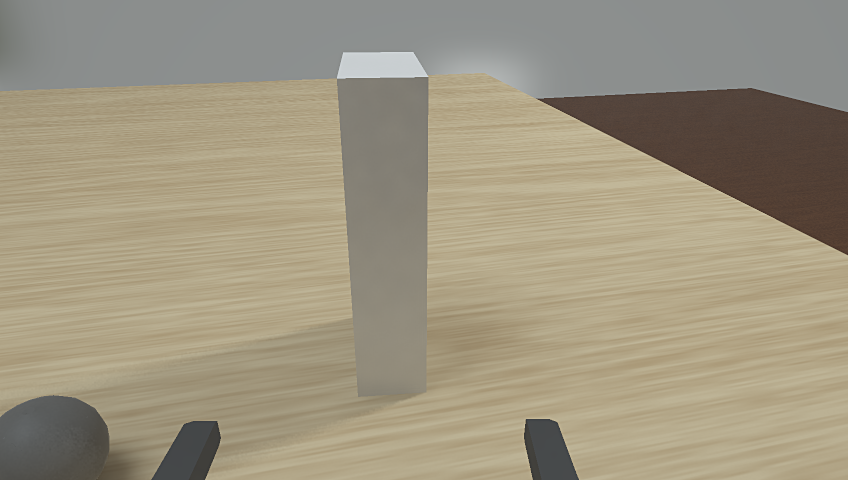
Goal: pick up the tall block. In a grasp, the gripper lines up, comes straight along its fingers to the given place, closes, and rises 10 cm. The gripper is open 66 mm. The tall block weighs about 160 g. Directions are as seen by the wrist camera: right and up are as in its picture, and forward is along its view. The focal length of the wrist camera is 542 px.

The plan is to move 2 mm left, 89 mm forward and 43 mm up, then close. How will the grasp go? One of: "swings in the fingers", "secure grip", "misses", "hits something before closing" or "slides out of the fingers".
secure grip
